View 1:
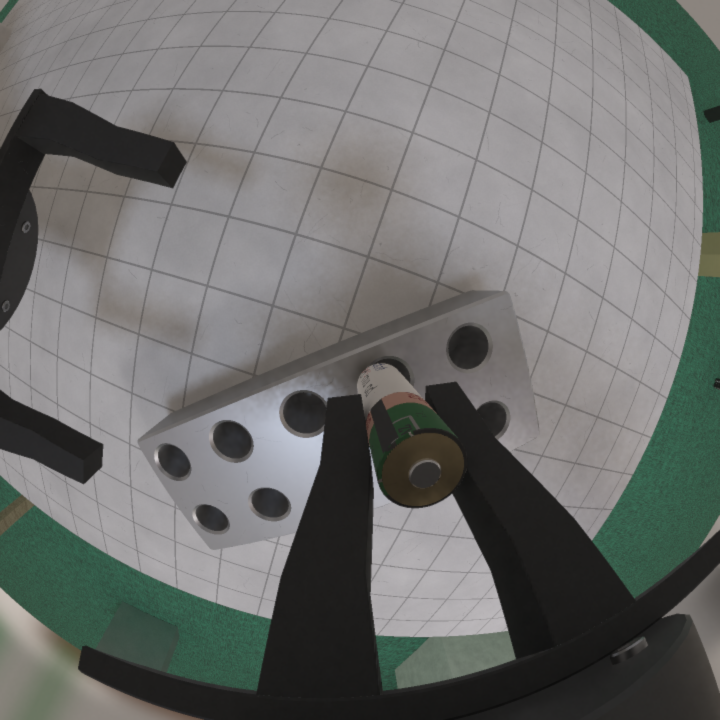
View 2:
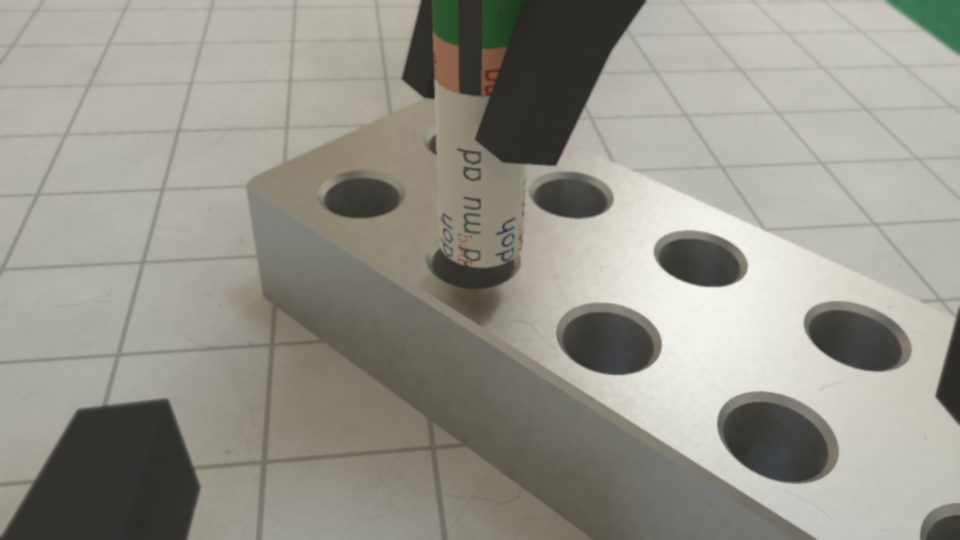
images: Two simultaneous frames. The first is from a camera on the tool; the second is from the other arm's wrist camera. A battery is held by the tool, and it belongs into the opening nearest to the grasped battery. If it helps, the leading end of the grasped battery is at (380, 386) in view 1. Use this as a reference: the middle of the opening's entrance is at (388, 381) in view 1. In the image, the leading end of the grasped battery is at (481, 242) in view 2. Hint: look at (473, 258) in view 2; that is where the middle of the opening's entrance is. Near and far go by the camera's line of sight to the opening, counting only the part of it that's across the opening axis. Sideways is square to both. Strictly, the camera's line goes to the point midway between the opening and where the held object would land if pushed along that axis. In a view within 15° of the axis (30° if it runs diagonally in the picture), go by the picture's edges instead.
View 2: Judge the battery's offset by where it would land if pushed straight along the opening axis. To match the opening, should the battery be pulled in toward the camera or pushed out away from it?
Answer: Pushed out

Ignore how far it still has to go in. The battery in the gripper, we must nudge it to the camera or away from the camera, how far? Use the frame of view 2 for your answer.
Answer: Away from the camera, 3.8 mm.

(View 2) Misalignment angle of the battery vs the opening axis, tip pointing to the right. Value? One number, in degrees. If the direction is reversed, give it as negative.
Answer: 2

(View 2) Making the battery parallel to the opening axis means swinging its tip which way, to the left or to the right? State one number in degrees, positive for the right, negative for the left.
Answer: -2

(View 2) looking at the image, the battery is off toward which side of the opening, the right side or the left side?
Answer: the right side
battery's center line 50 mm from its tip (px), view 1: (408, 440)
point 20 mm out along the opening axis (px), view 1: (396, 397)
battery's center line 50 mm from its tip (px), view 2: (483, 22)
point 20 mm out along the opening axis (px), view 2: (477, 184)
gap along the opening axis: 7.4 mm
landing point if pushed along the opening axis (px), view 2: (479, 269)
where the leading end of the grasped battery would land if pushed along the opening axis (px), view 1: (378, 381)
